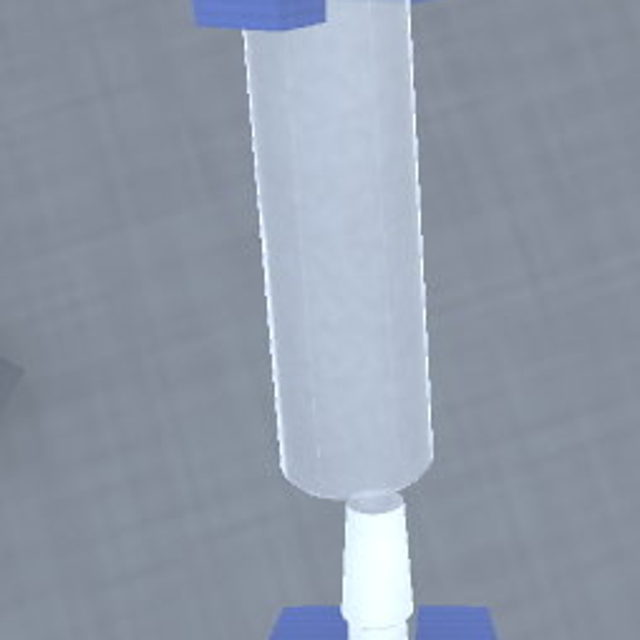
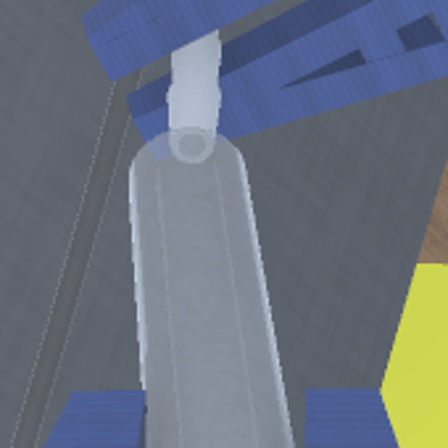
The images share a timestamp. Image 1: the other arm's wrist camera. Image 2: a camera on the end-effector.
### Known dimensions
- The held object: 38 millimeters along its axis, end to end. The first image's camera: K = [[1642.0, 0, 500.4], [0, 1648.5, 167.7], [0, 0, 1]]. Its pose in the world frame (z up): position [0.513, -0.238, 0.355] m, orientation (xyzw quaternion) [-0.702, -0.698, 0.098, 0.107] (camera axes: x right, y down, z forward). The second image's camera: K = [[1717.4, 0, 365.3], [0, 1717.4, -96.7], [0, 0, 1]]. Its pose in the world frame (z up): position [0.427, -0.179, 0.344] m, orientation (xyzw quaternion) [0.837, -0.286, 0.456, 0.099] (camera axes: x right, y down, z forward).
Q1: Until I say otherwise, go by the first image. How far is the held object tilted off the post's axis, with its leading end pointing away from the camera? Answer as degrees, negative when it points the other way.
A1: 5
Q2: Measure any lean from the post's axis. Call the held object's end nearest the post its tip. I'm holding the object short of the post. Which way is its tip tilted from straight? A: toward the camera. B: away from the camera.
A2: B
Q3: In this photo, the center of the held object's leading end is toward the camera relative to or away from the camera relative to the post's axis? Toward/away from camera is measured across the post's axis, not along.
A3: Away
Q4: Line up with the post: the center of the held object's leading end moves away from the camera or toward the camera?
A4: Toward
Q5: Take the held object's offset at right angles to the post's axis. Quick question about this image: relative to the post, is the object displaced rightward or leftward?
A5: It's displaced leftward.
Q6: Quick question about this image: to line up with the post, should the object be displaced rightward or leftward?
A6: It should be displaced rightward.
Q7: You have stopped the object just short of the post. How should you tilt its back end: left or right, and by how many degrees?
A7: Right, 2°
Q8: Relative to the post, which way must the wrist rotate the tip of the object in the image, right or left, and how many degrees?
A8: Left, 2 degrees
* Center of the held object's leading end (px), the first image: (357, 462)
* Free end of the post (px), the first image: (375, 501)
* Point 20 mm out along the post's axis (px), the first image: (368, 169)
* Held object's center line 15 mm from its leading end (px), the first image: (341, 224)
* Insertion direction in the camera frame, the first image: [0.00, 0.97, 0.25]
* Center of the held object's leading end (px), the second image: (187, 175)
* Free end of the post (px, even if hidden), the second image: (192, 145)
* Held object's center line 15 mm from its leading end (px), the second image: (202, 300)
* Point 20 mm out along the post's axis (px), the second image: (184, 315)
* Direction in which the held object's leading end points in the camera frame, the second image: [-0.16, -0.43, 0.89]
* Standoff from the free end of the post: 2 mm
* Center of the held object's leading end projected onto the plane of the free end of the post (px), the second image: (187, 159)
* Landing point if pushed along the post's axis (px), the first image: (358, 495)
